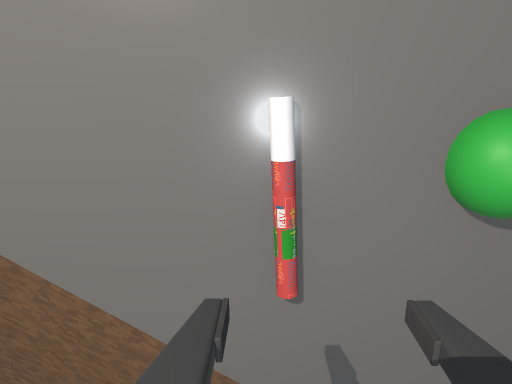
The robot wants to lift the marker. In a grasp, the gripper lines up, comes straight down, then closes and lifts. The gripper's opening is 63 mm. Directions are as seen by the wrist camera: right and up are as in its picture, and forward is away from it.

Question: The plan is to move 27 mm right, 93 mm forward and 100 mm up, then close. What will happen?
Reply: A finger hits the marker on the way in.

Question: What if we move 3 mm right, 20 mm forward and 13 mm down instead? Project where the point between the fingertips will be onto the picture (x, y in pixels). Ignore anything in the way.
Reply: (314, 324)

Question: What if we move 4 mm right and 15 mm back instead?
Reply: (338, 324)

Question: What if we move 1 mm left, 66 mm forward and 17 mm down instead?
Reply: (294, 298)

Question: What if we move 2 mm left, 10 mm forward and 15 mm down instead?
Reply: (307, 338)

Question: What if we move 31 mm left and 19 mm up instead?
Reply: (230, 257)

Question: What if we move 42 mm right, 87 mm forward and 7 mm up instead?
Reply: (360, 248)

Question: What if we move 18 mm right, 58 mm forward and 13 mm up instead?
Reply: (331, 246)
